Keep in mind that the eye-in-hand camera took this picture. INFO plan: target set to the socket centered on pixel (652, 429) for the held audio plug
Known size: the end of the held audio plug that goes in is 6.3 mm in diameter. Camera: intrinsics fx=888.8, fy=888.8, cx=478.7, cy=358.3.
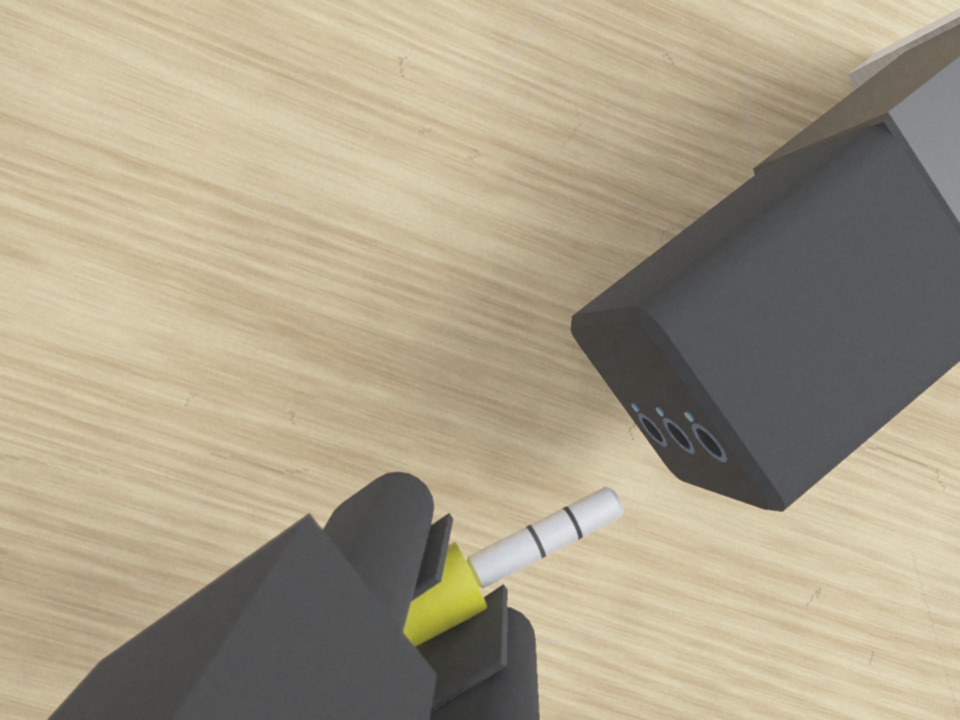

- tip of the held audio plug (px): [617, 499]
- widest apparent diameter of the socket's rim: 32 px
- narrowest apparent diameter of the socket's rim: 8 px
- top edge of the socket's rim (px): [642, 417]
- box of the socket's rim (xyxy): [642, 417, 663, 442]
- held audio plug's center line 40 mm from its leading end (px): [420, 600]
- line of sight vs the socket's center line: 75.8 degrees
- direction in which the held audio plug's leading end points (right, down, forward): [0.89, -0.42, 0.16]

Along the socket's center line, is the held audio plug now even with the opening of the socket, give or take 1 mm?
no
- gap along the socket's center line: 19 mm
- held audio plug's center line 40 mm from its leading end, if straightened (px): [444, 640]
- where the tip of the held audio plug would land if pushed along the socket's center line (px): [694, 436]

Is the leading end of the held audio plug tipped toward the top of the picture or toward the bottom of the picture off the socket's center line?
down

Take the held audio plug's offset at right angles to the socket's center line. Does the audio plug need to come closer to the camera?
No.

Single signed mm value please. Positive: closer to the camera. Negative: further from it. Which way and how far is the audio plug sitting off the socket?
21
